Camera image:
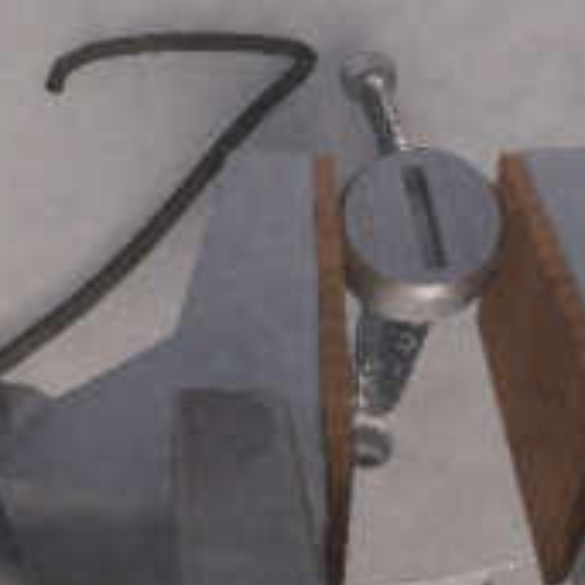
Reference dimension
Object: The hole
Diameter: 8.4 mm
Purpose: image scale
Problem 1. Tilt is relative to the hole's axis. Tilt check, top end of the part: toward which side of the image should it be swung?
Left
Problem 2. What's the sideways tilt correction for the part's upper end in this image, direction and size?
Left, 2°
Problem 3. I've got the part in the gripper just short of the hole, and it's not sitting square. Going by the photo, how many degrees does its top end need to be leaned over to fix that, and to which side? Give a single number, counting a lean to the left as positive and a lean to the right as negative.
2°
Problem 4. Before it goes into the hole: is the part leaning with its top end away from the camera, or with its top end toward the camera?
toward
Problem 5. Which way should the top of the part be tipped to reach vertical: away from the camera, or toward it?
away
